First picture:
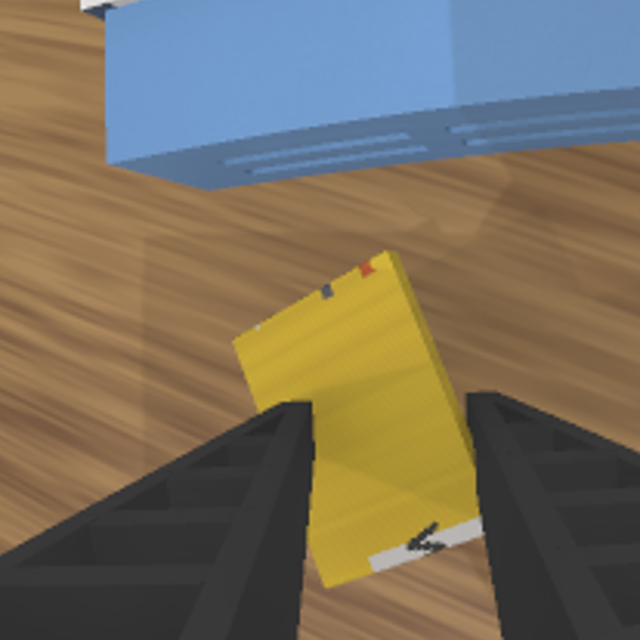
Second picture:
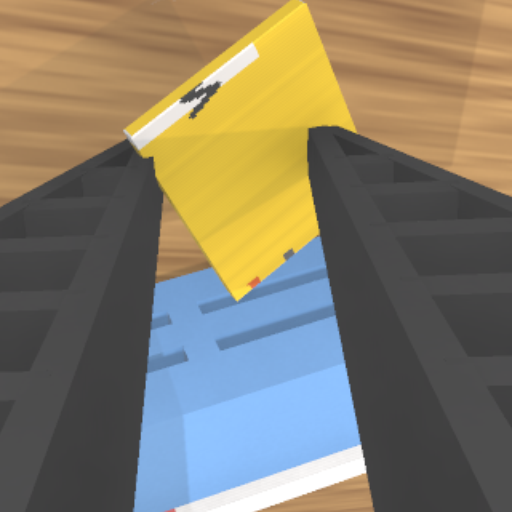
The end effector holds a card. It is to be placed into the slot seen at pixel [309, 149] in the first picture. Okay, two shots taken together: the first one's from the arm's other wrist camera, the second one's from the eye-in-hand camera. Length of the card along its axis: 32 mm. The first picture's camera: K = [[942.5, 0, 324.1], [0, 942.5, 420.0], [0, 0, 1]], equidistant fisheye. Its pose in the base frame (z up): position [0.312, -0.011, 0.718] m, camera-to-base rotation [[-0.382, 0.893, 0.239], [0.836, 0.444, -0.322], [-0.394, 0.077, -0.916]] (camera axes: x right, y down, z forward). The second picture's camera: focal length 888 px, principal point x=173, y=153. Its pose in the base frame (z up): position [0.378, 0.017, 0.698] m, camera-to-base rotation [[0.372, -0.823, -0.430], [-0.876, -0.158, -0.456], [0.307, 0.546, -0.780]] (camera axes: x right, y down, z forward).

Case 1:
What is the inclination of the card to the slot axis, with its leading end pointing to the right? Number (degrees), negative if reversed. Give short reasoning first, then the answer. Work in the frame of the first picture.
Leading end at x=309, y=296
30 mm back along its center line: x=404, y=543
If it were straight, that would be at x=323, y=555
The difference has a component of 80.0 px to the right
At about 8.77 px/mm, that's 80.0 / 8.77 = 9.1 mm
Its rear end leans asin(9.1 / 30) = 18° that way, so its leading end points to the left
=> -18
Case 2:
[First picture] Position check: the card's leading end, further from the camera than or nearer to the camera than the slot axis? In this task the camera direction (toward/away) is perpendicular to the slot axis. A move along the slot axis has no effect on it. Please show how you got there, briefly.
The first picture: leading end at x=309, y=296, slot at x=309, y=149
The second picture: leading end at x=303, y=239, slot at x=296, y=319
Let g be the gap along the axis, d the offset away from the first picture's camera, and s the offset to the right in the first picture
s ≈ -0.9 mm
In the first picture it looks 16.9 mm out along the axis: 0.97 g + 0.23 d = 16.9
In the second picture it looks 10.3 mm out along the axis: 0.68 g + 0.73 d - 0.01 s = 10.3
Solving: g = 18.1 mm, d = -2.7 mm
=> Nearer
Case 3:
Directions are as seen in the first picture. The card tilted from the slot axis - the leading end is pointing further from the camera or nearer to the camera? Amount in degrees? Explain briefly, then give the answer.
If it were straight, the card would be seen about 86° from end-on
It's seen about 76° from end-on
Its rear end leans 86 - 76 = 10° nearer to the camera, so its leading end points further from the camera
=> 10° further
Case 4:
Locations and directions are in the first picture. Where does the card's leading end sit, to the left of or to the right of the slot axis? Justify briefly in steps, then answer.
Leading end at x=309, y=296, slot at x=309, y=149
Gap along the axis ≈ 17.9 mm
Pushed straight in, it lands at x=301, y=145
Its miss has a component of 7.3 px to the left
Scale that way ≈ 8.51 px/mm
Offset = 7.3 / 8.51 = 0.9 mm
=> Left
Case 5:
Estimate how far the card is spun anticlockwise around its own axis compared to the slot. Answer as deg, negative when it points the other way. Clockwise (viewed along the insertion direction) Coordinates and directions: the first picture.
12
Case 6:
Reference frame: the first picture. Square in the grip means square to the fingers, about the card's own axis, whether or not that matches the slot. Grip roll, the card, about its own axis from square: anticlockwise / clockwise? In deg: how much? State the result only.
33° anticlockwise
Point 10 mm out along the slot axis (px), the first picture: x=313, y=231
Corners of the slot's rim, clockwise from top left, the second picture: x=213, y=336, x=369, y=289, x=378, y=302, x=220, y=351
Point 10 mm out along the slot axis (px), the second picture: x=296, y=269
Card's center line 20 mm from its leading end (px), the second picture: x=252, y=138
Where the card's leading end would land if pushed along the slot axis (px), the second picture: x=303, y=332
